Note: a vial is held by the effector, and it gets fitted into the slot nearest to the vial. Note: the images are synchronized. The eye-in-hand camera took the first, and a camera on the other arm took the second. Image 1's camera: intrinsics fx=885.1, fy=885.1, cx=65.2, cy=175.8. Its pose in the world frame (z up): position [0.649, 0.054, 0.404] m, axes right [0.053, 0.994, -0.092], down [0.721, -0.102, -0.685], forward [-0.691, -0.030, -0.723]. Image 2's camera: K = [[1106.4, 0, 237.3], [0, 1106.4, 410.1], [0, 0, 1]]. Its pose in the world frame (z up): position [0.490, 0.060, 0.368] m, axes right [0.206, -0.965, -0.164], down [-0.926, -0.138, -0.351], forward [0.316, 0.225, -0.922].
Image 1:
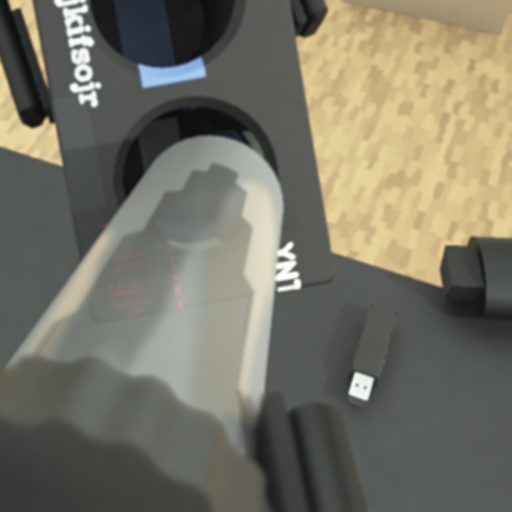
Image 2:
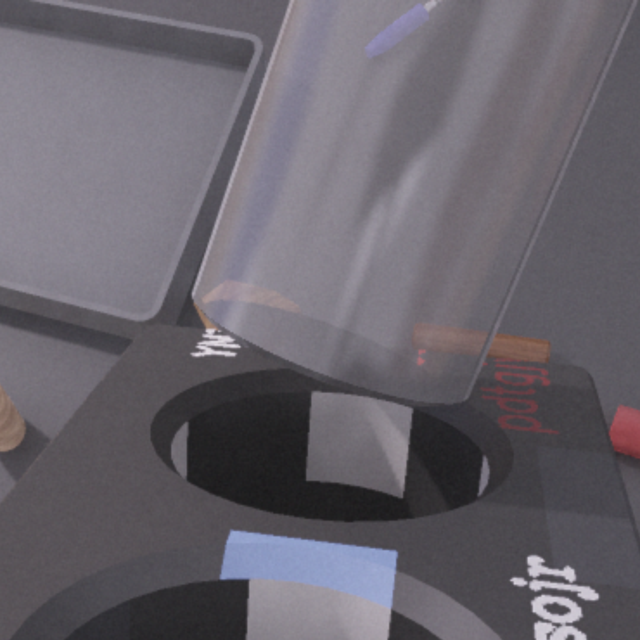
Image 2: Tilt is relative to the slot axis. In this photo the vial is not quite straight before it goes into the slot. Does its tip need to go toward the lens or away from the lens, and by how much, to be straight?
Away from the lens, 7°
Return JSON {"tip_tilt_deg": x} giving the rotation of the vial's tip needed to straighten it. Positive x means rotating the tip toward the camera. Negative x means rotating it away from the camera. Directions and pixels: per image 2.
{"tip_tilt_deg": -7}
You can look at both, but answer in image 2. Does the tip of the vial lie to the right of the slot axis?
no
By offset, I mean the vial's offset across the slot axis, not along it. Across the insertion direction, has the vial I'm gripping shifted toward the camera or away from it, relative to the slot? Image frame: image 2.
It has shifted away from the camera.
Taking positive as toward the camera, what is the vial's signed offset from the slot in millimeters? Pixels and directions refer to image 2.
-5.1 mm
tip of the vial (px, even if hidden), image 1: (210, 204)
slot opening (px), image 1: (195, 178)
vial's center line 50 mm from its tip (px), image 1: (174, 296)
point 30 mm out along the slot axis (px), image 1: (216, 189)
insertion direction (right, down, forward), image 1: [0.02, -0.06, 1.00]
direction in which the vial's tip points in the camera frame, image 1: [0.26, -0.25, 0.93]
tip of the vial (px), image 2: (327, 349)
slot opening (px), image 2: (330, 433)
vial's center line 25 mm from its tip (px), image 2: (423, 97)
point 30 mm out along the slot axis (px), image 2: (355, 111)
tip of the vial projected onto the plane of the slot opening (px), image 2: (322, 411)
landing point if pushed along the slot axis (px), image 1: (206, 201)
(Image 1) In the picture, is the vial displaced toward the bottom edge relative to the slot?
Yes
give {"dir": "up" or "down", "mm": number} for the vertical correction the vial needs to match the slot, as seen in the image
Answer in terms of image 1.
{"dir": "up", "mm": 4.7}
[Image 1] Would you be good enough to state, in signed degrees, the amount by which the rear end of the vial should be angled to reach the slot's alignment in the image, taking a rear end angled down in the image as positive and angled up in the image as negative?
-11°
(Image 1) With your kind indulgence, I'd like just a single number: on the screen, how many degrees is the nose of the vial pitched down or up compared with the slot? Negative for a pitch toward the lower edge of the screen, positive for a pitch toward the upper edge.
+11°
